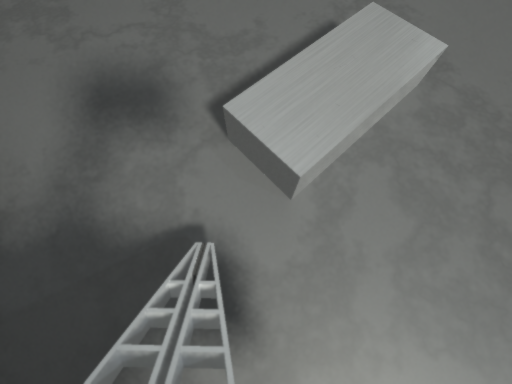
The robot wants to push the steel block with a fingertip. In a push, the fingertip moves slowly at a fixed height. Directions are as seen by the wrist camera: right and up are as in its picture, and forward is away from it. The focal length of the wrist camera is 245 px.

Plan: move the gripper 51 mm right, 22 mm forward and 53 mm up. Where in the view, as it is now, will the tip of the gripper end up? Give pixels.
(298, 151)

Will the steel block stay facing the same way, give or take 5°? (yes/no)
yes

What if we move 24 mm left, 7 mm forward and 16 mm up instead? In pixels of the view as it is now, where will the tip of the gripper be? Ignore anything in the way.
(162, 216)
